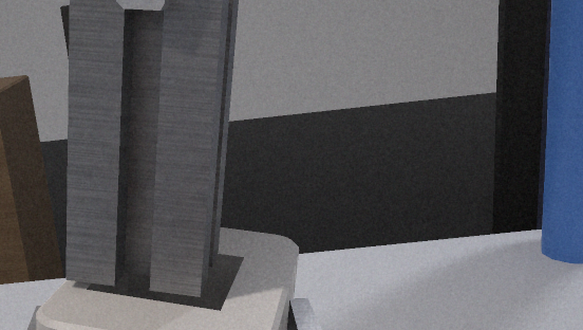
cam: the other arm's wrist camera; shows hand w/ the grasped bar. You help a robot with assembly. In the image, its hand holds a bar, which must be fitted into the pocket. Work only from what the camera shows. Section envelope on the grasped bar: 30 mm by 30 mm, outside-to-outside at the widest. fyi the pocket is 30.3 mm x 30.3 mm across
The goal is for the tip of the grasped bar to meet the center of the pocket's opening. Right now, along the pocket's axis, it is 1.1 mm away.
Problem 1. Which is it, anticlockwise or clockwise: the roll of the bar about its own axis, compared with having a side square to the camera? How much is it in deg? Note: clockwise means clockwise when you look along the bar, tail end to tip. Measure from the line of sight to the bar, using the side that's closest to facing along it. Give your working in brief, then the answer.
Across its tip, its midline runs from (86, 257) to (209, 272)
Square to the camera, that would run from (83, 261) to (210, 267)
So it's rolled about 12° clockwise
So: Clockwise, 12°
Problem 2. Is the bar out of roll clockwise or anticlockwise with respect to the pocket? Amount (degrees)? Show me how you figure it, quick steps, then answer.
Across its tip, its midline runs from (86, 257) to (209, 272)
Matched to the pocket, that would run from (87, 256) to (209, 274)
So it's rolled about 4° anticlockwise
So: Anticlockwise, 4°
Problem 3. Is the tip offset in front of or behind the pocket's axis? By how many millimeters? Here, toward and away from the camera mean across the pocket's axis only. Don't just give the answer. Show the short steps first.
Tip at (147, 264), pocket at (170, 272)
Gap along the axis ≈ 1.1 mm
Pushed straight in, it lands at (147, 269)
Its miss has a component of 2.5 px away from the viewer
Scale that way ≈ 1.75 px/mm
Offset = 2.5 / 1.75 = 1.4 mm
So: Behind, 1.4 mm
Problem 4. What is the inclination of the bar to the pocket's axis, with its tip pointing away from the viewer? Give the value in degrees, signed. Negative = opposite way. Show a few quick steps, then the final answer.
If it were straight, the bar would be seen about 66° from end-on
It's seen about 69° from end-on
Its tail end leans 69 - 66 = 3° away from the viewer, so its tip points toward the viewer
So: -3
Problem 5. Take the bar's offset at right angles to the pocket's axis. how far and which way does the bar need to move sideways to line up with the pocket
5.5 mm right
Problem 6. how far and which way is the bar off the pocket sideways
5.5 mm left
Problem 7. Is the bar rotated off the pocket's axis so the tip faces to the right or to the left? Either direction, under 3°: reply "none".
none
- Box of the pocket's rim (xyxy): [86, 241, 244, 310]
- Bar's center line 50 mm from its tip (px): (158, 47)
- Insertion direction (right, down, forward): [-0.05, 0.93, 0.36]
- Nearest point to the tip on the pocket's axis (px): (170, 268)
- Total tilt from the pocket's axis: 3°
